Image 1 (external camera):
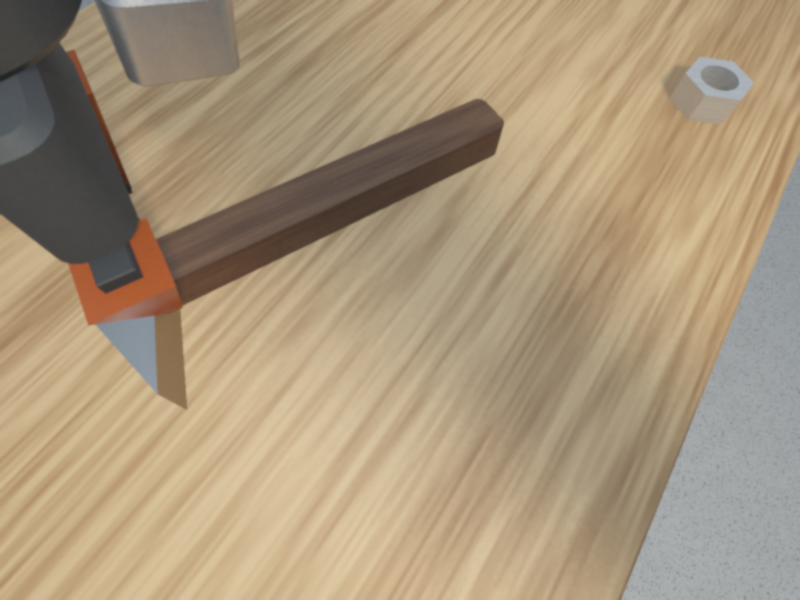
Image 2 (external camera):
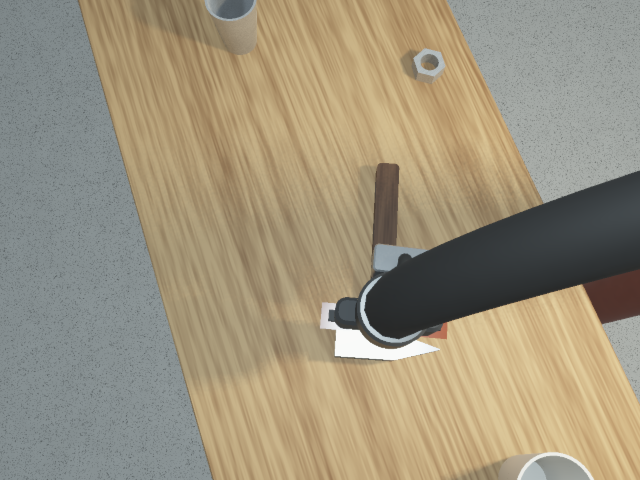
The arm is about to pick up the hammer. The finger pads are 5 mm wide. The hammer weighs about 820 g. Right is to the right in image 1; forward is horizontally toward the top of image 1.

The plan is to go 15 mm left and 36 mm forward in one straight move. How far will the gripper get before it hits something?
All the way
